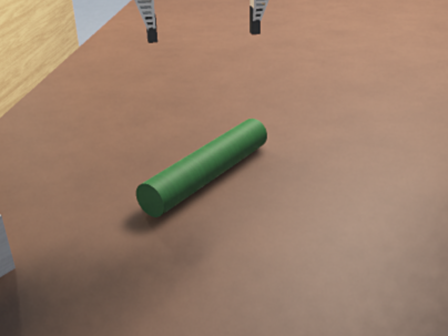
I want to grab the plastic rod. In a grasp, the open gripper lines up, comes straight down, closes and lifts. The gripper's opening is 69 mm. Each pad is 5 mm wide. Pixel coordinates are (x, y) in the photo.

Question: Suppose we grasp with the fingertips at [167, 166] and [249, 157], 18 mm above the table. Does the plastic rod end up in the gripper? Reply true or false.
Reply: false
